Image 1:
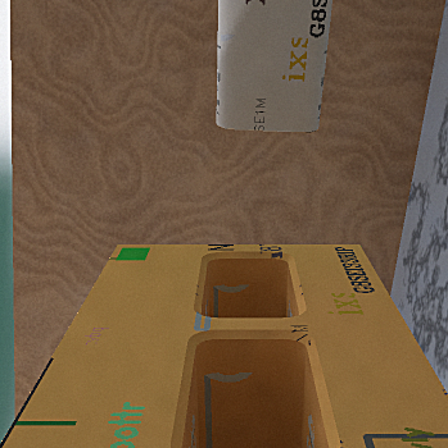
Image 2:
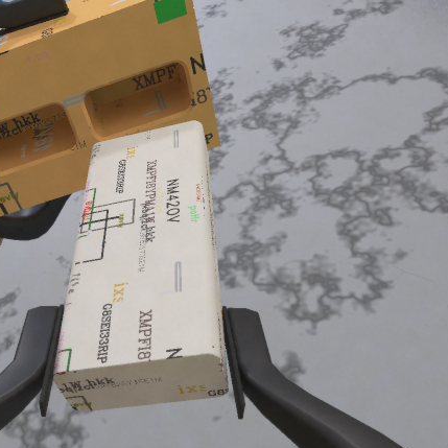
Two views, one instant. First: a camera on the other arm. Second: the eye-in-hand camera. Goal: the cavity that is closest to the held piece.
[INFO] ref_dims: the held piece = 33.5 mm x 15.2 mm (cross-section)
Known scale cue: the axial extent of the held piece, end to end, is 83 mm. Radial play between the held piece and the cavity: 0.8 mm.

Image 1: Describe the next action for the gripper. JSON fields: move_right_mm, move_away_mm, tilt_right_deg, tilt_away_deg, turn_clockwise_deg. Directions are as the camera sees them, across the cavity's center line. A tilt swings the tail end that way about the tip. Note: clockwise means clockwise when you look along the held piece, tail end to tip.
{"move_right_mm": -2.6, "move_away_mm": 0.4, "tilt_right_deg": -2, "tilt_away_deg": 9, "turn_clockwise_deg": -1}
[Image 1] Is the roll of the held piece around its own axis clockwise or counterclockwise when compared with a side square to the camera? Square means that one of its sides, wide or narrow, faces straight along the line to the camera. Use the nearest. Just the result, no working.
counterclockwise
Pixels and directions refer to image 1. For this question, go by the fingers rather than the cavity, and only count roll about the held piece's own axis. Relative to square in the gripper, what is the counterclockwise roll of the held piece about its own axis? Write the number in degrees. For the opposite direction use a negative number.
15
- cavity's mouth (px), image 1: (248, 280)
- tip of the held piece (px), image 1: (266, 101)
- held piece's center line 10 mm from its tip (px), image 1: (270, 34)
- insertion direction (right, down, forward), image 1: [0.00, 0.88, 0.47]
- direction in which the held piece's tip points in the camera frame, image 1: [-0.04, 0.79, 0.61]
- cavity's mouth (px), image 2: (138, 102)
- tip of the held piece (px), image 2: (150, 154)
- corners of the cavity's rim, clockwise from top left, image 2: (80, 95), (182, 60), (193, 109), (97, 141)
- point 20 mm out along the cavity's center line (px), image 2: (145, 128)
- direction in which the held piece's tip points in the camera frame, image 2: [0.04, -0.76, 0.65]
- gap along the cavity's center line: 31 mm
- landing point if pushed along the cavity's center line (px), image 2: (139, 110)
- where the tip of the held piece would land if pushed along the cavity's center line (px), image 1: (262, 281)
